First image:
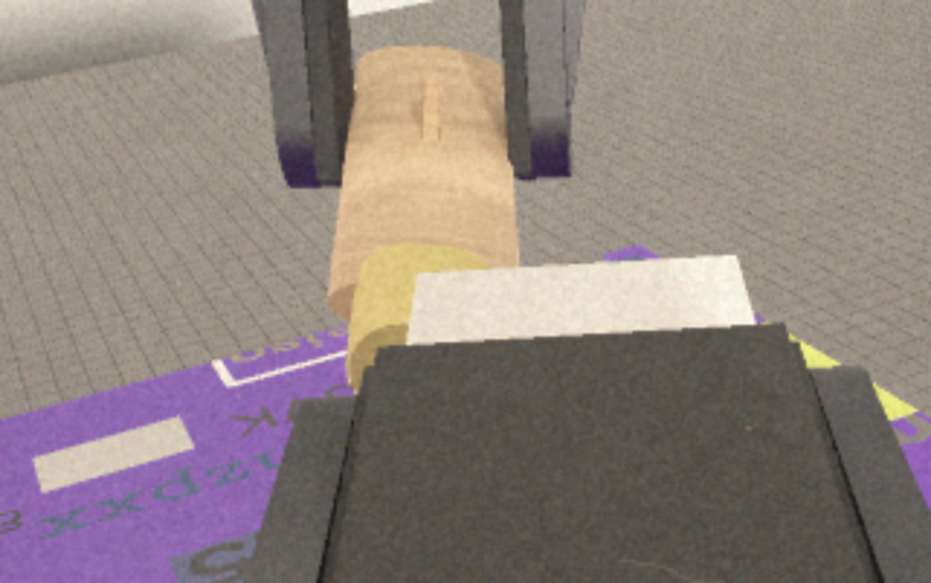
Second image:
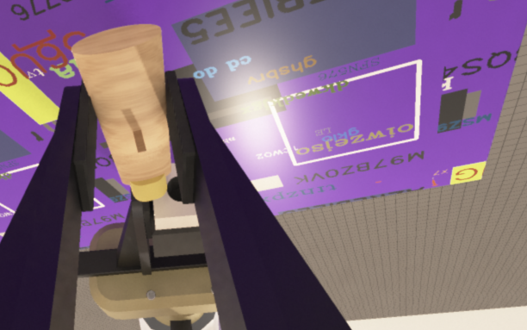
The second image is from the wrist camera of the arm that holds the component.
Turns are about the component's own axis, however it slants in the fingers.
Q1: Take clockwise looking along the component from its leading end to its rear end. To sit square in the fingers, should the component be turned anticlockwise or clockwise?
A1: Anticlockwise

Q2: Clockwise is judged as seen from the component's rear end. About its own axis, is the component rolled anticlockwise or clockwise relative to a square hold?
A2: Anticlockwise
